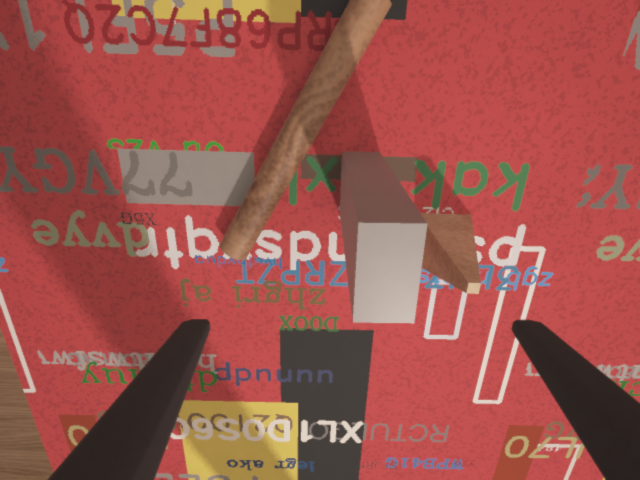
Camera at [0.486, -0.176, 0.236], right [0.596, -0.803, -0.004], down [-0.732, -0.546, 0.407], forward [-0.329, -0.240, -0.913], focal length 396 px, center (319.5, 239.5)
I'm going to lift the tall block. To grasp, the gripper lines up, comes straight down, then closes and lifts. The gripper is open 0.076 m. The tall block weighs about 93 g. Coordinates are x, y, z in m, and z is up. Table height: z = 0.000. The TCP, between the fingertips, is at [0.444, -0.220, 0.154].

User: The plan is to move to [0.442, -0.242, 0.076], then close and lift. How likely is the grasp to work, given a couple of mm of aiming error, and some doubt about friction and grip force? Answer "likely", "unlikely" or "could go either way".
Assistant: likely

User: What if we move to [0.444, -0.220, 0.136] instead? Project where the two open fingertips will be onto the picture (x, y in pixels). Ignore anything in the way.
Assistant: [226, 287] and [484, 288]

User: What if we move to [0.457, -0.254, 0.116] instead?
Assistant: [342, 282] and [560, 283]

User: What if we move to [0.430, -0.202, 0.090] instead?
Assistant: [197, 229] and [386, 229]

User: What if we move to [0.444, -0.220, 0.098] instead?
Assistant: [247, 236] and [447, 236]
